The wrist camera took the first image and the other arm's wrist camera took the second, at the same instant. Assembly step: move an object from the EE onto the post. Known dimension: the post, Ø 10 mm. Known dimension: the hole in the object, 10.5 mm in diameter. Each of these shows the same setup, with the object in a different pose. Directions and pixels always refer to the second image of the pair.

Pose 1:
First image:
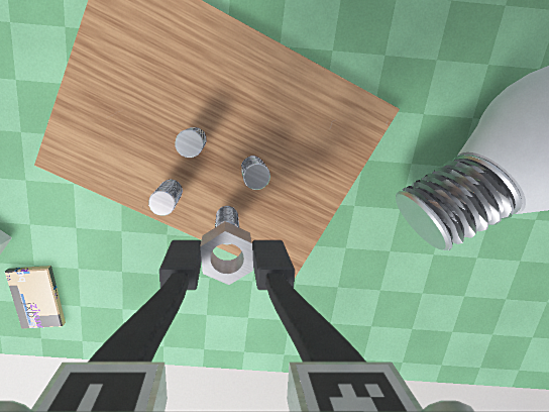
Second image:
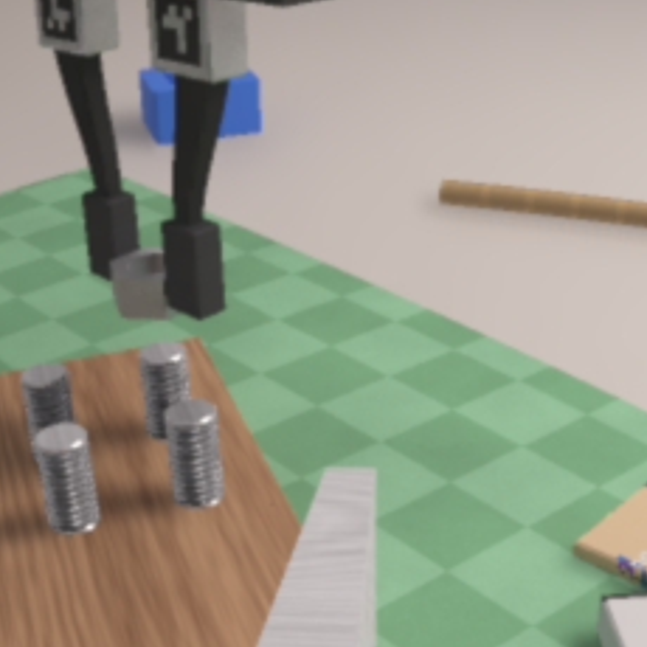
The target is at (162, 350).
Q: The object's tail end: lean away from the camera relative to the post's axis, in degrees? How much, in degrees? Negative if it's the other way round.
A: 0
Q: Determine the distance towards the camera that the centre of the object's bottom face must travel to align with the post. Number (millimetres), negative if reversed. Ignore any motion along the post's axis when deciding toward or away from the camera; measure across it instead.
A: 0.0
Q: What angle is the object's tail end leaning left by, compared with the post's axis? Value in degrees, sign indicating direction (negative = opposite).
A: 0
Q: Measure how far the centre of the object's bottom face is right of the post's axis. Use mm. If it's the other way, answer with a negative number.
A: 0.0

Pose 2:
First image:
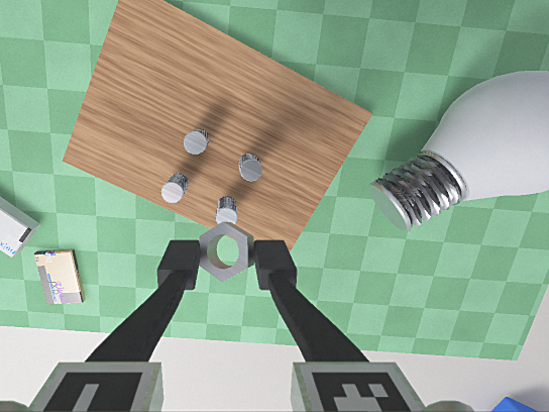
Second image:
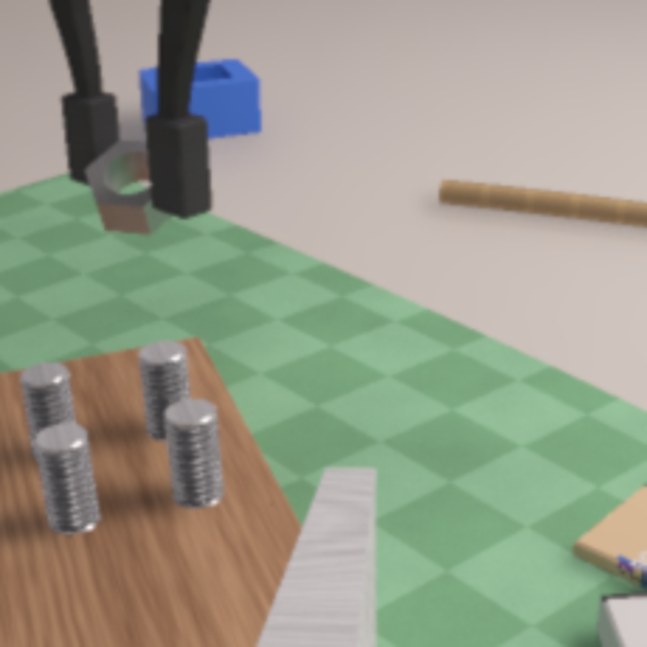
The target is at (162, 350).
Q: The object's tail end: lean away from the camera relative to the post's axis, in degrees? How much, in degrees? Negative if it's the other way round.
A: -29
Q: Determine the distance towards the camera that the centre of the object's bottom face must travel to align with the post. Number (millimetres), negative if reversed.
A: 0.8
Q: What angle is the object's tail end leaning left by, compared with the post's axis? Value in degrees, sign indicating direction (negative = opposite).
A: 7
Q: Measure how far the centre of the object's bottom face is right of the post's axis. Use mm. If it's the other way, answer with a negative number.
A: -1.6

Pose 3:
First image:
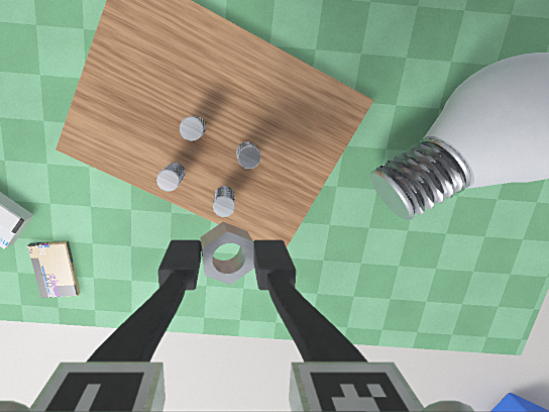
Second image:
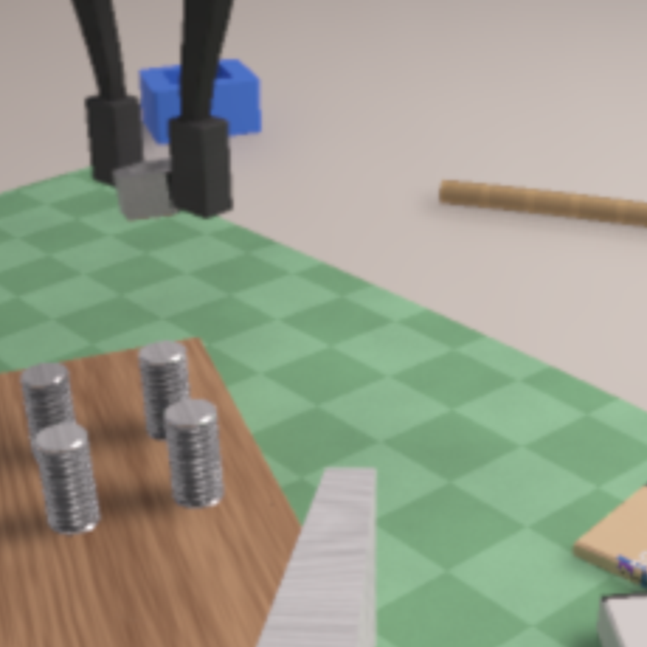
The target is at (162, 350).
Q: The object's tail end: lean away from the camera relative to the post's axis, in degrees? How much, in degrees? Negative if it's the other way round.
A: 8
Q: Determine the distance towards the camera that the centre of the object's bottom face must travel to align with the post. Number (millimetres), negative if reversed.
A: 2.8
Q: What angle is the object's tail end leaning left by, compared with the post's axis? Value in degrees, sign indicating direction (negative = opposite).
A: 5
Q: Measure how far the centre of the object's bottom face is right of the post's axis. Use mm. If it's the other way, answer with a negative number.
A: 3.0

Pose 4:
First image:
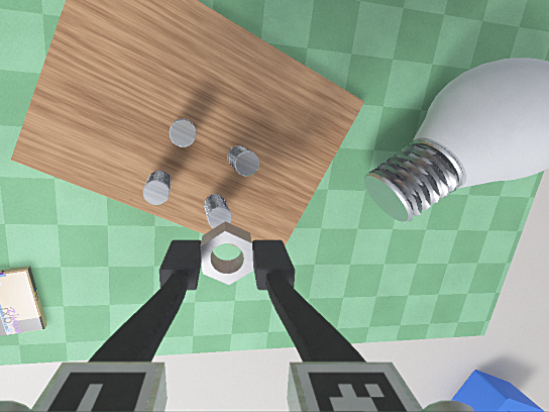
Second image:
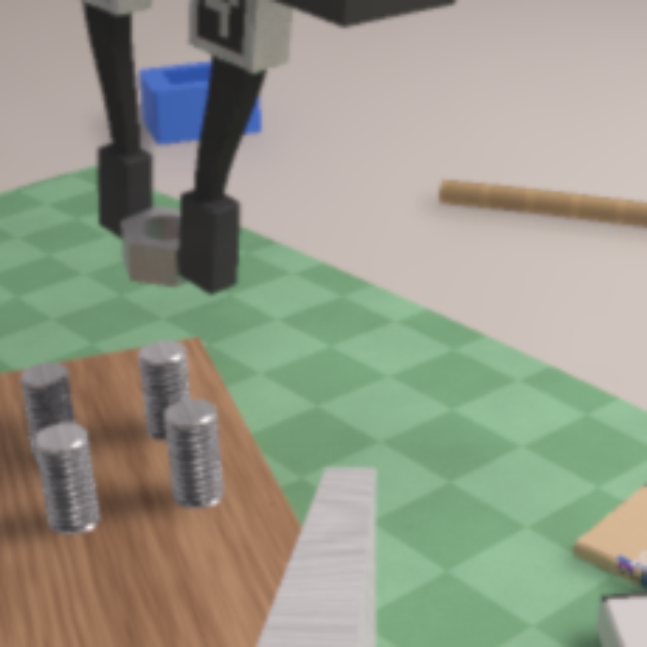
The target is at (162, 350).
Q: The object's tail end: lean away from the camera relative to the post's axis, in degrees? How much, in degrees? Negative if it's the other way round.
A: -8
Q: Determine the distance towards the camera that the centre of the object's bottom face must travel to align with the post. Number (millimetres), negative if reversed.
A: 1.8
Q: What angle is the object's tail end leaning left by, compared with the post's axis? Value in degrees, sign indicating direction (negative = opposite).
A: -5
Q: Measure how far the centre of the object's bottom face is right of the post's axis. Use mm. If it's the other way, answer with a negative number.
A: 2.4

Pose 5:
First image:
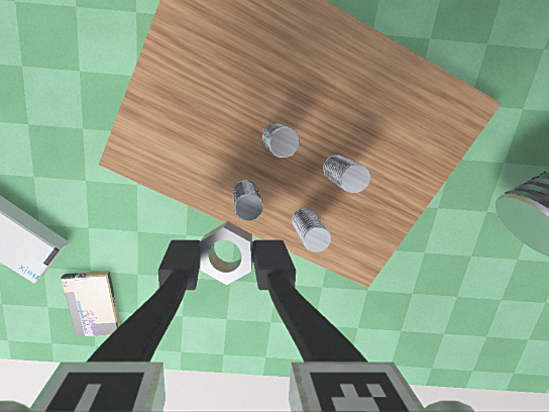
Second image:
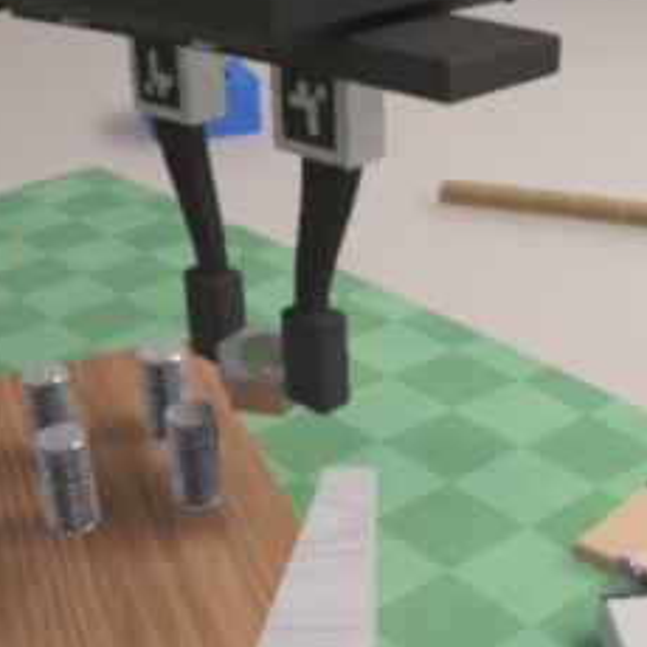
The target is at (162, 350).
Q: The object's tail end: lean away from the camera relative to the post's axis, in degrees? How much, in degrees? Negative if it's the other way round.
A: -13
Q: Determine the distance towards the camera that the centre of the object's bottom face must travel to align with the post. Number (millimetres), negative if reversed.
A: -23.3
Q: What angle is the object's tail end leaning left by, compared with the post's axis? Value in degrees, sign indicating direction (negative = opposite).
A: 1
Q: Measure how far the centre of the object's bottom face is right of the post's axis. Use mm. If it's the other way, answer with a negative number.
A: 19.8
